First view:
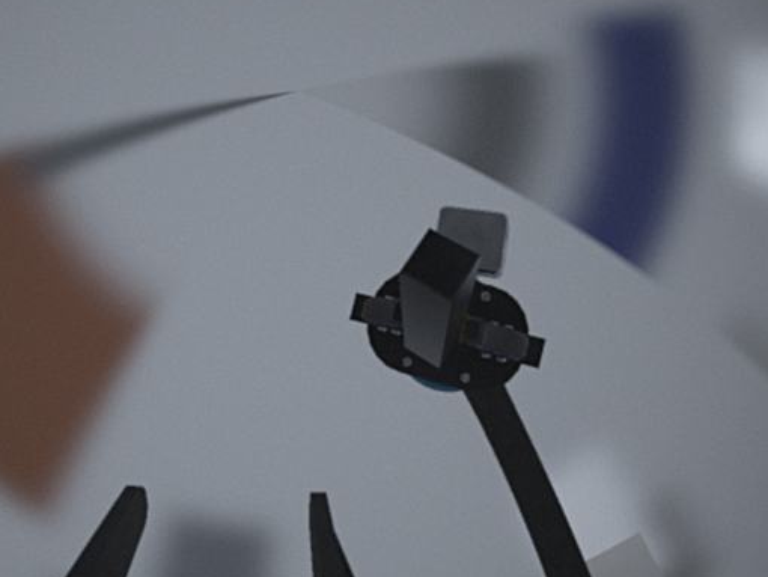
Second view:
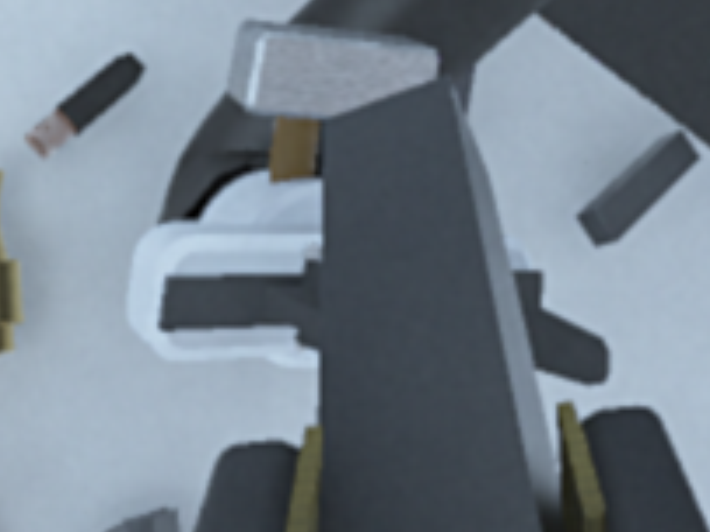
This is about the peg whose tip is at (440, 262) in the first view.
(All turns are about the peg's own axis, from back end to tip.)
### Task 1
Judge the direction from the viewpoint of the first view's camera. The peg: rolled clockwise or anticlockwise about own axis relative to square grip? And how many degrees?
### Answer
17° clockwise
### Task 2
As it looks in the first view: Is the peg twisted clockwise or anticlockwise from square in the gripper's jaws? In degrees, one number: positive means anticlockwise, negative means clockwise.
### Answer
-17
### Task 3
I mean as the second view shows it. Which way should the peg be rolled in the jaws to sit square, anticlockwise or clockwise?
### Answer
clockwise
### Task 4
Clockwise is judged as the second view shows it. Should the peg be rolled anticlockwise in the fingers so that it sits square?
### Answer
no
